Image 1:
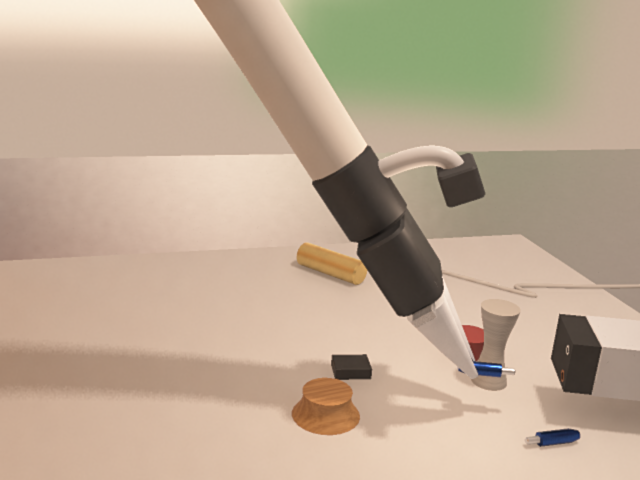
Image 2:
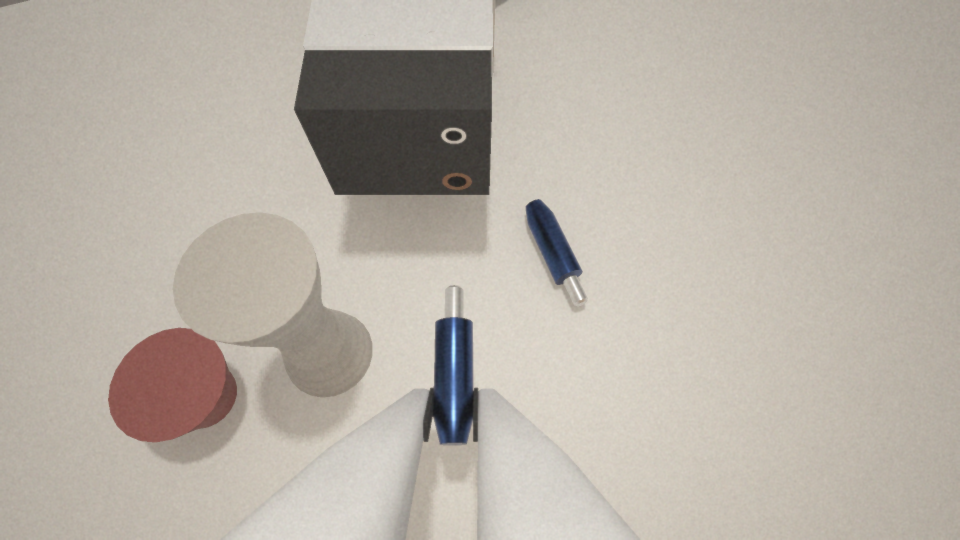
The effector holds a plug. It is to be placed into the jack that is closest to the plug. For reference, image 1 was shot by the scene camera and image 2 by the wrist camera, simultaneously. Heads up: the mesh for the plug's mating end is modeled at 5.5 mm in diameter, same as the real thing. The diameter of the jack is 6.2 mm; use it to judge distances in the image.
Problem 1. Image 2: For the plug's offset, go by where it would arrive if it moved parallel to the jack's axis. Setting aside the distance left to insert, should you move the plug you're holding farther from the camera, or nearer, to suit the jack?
Nearer
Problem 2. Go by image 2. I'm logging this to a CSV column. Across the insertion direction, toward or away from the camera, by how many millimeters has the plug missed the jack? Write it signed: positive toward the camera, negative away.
-1.1
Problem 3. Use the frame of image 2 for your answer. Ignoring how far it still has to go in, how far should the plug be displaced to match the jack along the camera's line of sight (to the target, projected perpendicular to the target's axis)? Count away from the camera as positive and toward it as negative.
-1.1 mm
